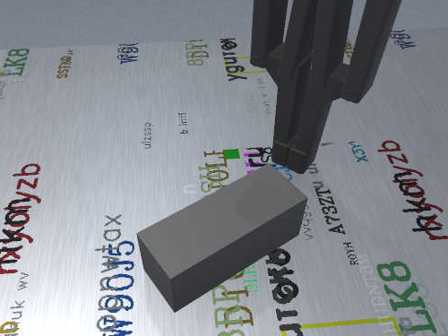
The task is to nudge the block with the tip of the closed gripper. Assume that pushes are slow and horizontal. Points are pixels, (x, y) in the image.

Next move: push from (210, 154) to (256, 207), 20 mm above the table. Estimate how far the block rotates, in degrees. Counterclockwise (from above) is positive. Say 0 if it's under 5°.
-32
